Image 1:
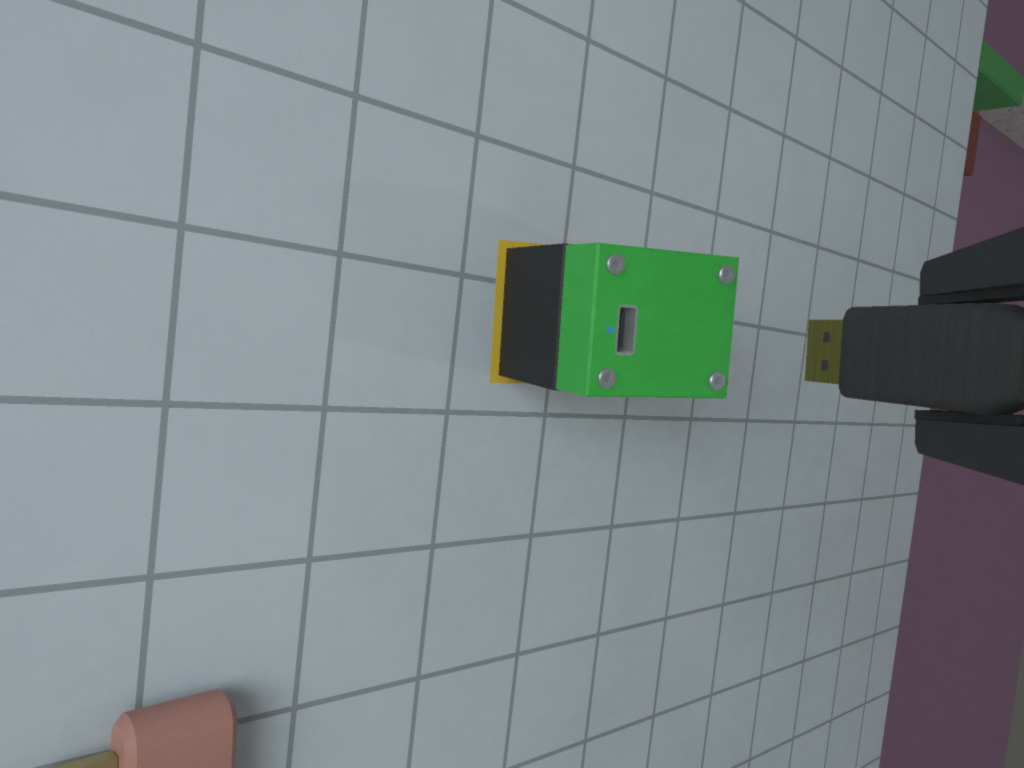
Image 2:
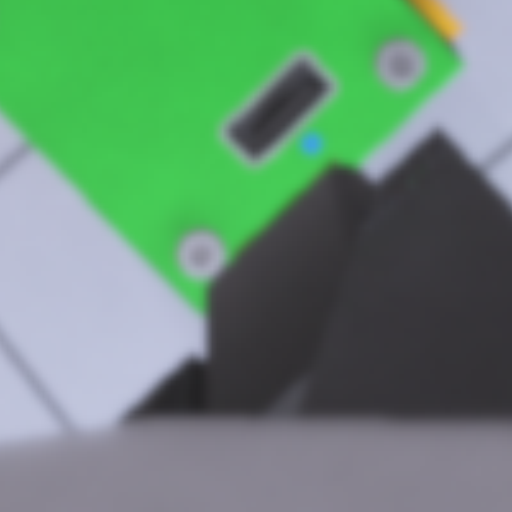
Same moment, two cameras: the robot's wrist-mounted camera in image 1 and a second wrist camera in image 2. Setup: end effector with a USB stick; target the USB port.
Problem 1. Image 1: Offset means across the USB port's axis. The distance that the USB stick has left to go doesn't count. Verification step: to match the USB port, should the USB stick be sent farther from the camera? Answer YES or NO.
YES
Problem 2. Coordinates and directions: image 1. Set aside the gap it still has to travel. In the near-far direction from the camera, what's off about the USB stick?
It's too near the camera.
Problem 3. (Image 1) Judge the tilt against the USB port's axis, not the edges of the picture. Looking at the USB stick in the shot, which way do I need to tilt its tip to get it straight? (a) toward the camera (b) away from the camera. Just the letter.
a
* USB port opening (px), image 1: [626, 330]
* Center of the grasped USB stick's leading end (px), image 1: [815, 350]
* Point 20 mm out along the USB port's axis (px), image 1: [668, 334]
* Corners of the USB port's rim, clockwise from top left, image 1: [620, 307], [635, 308], [632, 353], [616, 352]
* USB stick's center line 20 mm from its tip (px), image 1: [892, 354]
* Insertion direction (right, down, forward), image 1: [-0.41, -0.12, 0.90]
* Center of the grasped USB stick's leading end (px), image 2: [300, 223]
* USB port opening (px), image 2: [279, 109]
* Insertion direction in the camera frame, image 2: [-0.01, -0.19, 0.98]
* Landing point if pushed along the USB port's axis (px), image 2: [295, 126]
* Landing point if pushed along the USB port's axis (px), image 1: [618, 329]
